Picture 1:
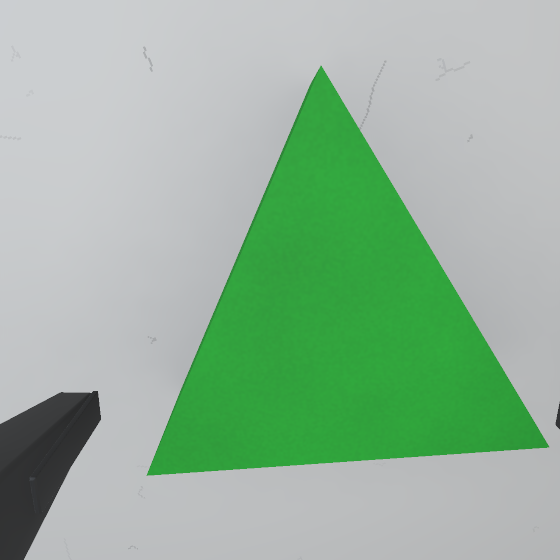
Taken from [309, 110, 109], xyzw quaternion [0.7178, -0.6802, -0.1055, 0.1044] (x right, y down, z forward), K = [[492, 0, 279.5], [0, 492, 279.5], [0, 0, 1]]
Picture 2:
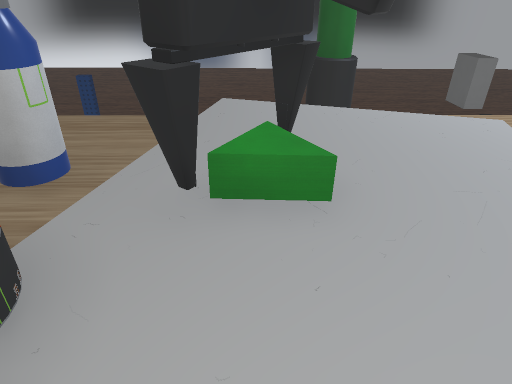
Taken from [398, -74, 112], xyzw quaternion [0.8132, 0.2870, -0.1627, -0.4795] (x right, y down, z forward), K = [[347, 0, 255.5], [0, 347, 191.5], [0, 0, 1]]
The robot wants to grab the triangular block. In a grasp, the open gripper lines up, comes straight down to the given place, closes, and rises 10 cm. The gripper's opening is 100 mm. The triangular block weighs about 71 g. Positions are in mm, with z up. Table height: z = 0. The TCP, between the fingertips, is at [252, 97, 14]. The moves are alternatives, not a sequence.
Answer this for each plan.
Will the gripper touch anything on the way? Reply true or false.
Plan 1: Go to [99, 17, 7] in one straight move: true
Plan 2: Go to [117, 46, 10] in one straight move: true
